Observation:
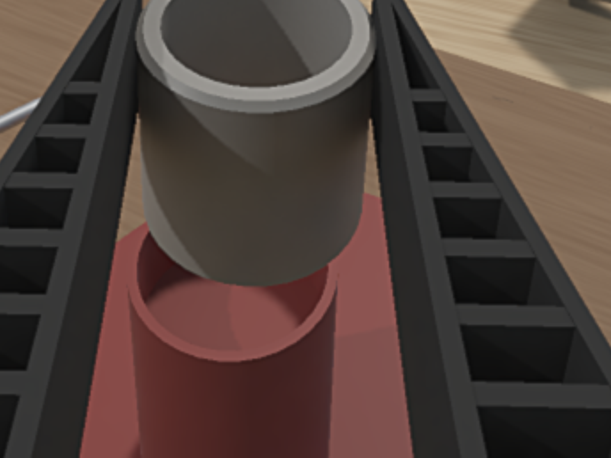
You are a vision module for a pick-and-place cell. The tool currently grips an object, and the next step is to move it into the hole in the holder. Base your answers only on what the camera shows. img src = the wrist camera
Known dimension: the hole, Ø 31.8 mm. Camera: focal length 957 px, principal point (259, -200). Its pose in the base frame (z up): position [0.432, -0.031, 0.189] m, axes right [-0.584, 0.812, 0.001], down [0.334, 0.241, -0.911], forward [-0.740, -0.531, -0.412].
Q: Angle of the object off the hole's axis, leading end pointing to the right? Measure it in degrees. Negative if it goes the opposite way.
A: -1
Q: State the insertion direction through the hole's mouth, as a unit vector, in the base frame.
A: [0.00, 0.00, -1.00]
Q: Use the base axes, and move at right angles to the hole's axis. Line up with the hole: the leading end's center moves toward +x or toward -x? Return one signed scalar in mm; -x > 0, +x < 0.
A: 13
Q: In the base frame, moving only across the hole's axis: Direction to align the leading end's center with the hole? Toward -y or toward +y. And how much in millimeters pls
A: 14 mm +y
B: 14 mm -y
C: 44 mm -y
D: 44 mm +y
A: B
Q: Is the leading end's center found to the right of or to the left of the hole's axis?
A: Right
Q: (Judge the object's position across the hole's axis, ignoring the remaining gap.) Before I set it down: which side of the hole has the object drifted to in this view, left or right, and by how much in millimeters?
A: Right, 3 millimeters
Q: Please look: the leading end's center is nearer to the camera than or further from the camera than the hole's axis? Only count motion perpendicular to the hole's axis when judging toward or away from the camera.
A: Nearer
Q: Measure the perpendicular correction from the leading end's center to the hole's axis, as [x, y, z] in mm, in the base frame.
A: [-13.0, -13.7, 0.0]
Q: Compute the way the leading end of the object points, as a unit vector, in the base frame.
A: [0.02, -0.01, -1.00]
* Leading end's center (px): (252, 191)
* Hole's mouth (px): (232, 261)
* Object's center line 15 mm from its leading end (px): (254, 103)
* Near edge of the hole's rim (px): (232, 351)
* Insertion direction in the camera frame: [0.00, 0.91, 0.41]
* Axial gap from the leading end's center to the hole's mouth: 35 mm
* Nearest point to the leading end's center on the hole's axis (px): (230, 95)
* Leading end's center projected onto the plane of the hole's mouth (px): (253, 367)
